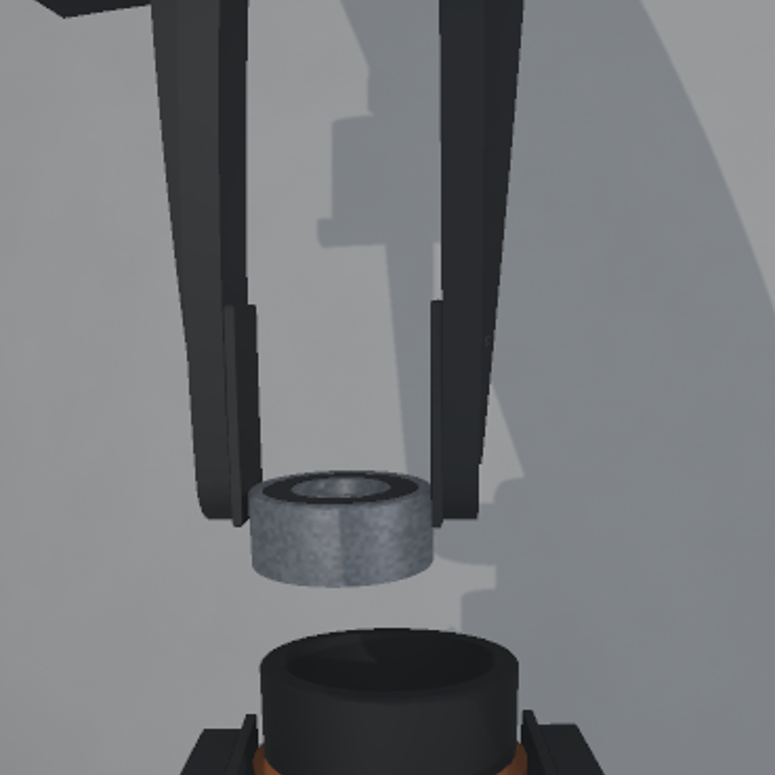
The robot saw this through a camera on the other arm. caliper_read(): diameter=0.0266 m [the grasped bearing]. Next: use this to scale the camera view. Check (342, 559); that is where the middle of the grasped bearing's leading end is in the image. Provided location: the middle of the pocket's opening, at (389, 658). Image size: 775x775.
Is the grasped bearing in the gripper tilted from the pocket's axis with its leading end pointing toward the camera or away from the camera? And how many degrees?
away, 7°
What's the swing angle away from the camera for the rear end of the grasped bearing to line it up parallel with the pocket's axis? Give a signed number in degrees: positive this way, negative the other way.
7
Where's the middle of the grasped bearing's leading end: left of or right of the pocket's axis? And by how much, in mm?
left, 6 mm
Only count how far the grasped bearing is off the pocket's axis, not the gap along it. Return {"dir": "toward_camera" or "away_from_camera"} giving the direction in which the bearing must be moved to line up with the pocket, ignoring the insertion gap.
{"dir": "toward_camera"}
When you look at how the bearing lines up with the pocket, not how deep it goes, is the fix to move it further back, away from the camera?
No
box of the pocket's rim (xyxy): [282, 632, 495, 691]
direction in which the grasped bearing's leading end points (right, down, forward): [0.01, 0.96, 0.27]
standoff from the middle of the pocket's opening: 10 mm
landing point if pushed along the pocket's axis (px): (343, 622)
